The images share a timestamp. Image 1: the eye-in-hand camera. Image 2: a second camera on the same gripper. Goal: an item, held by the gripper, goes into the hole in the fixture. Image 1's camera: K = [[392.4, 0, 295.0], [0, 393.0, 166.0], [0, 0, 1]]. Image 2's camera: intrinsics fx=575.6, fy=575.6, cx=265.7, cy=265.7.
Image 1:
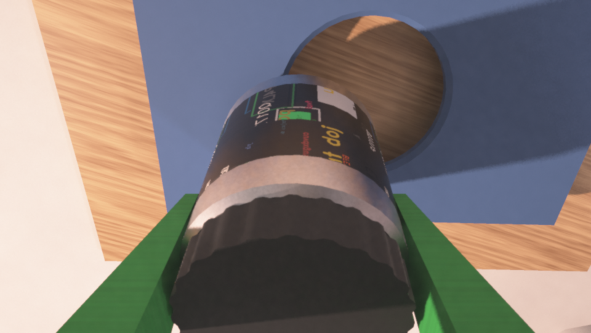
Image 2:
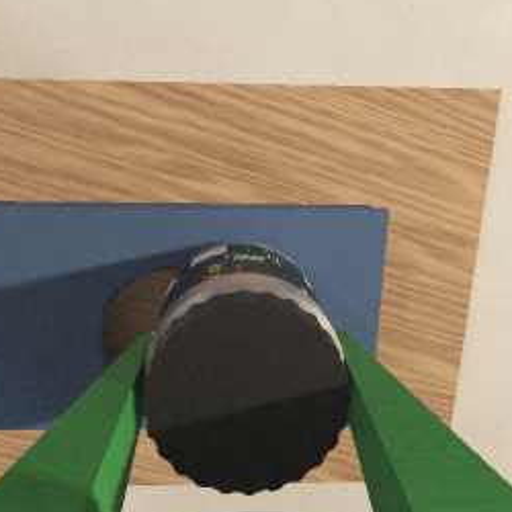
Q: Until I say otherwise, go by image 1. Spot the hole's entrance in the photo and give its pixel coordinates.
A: (364,102)
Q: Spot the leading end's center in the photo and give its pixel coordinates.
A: (298,144)
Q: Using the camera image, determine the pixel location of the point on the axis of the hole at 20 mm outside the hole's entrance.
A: (374,123)
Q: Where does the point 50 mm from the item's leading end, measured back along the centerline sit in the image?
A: (295,237)
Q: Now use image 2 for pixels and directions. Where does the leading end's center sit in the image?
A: (239,312)
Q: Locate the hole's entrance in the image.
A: (178,342)
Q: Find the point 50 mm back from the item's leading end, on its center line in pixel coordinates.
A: (244,363)
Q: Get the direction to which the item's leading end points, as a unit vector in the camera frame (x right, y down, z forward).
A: [-0.08, -0.24, 0.97]
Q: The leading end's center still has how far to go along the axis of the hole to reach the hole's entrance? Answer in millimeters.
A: 5.4 mm
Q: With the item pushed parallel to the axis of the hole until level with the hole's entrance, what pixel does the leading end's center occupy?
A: (239,306)
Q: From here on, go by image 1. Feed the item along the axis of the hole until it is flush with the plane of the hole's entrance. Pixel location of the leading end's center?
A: (298,138)
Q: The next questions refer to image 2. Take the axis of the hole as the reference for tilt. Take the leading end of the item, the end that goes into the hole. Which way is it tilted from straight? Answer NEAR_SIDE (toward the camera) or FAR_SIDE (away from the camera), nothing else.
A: FAR_SIDE
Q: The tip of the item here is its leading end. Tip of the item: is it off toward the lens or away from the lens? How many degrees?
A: Away from the lens, 6°
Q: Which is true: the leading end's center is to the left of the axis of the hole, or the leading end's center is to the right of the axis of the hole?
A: right
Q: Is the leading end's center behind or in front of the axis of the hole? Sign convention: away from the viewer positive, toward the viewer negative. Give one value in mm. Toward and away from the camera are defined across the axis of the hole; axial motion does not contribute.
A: -18.2
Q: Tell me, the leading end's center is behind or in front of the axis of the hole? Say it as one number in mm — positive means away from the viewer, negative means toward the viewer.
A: -18.2
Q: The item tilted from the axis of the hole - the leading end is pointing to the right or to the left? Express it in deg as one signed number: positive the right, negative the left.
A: -1
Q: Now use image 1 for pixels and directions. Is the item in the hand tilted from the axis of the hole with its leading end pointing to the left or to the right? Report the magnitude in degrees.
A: right, 3°
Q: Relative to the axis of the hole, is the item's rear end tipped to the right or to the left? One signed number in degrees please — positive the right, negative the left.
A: -3
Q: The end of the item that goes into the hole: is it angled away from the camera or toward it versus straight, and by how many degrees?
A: Toward the camera, 5°
